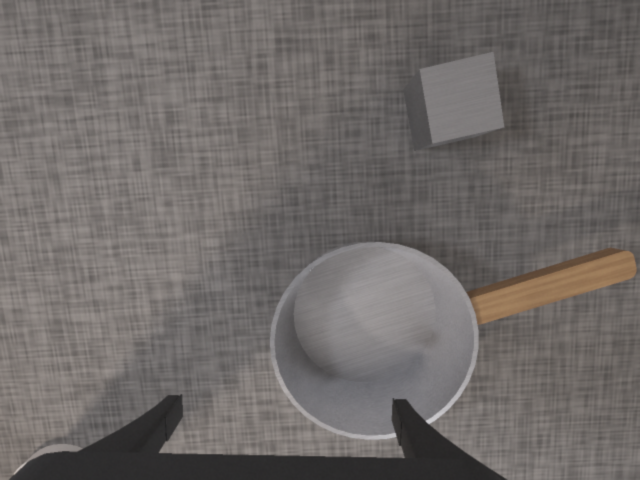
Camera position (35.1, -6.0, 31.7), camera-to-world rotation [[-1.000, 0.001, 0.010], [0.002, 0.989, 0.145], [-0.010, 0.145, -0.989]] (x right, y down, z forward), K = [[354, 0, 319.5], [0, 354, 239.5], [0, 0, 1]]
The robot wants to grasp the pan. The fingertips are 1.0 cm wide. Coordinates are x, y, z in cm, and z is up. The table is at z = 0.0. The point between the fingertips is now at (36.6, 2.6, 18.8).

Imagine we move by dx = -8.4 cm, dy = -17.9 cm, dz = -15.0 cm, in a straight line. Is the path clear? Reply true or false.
false
